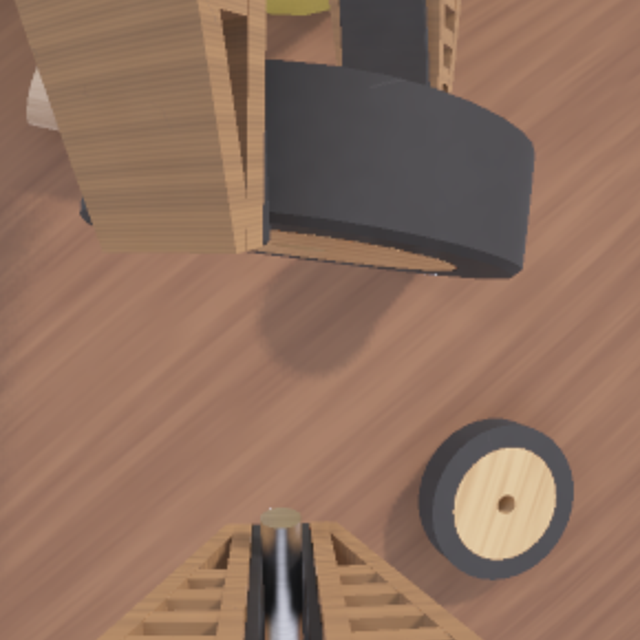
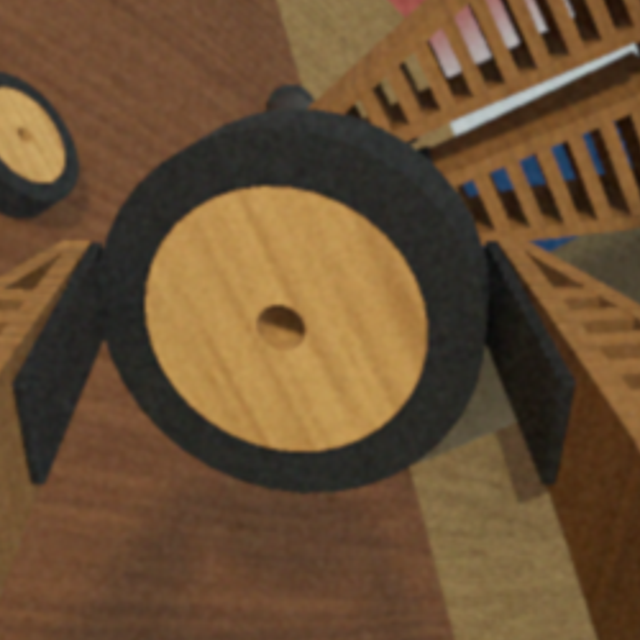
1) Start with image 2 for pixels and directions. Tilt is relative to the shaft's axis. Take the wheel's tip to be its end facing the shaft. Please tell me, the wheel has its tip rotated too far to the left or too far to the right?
Too far to the right.

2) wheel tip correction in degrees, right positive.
-15

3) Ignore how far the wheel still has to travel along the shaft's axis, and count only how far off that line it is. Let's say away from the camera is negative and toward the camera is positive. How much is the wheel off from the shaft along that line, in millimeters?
+3.6 mm

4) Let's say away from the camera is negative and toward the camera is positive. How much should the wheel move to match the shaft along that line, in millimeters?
-3.6 mm

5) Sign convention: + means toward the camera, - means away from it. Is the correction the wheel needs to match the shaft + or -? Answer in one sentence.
The correction is -.

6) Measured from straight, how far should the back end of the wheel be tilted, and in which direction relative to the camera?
4°, away from the camera

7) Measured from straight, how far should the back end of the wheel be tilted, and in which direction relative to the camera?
4°, away from the camera

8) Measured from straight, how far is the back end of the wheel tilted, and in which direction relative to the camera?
4°, toward the camera
